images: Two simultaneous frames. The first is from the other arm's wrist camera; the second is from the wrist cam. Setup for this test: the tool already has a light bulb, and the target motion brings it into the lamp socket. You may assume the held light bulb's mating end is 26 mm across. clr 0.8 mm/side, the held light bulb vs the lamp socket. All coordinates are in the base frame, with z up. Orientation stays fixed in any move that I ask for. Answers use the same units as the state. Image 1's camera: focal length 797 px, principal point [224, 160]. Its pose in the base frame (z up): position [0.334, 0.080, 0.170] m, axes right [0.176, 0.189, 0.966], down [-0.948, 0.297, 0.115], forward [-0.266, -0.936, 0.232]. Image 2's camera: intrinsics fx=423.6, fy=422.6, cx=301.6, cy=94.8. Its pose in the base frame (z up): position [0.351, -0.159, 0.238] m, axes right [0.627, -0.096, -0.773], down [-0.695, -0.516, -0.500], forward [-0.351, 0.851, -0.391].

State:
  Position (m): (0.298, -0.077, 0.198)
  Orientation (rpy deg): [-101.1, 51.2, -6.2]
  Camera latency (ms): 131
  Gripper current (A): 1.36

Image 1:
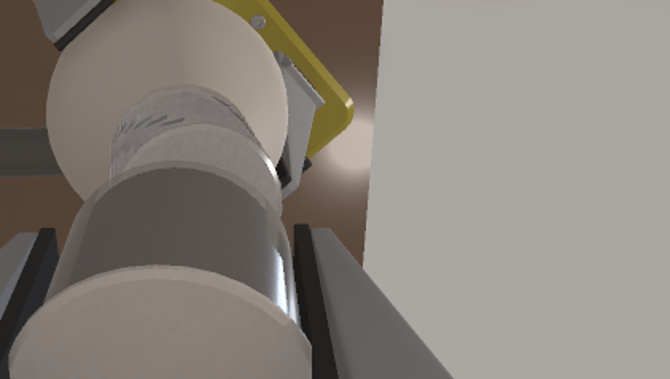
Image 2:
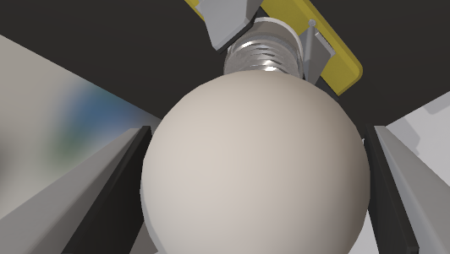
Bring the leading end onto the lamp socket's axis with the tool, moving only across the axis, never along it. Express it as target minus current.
(-0.002, -0.001, -0.002)

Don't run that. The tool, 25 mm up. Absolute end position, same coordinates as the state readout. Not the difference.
(0.298, -0.077, 0.223)
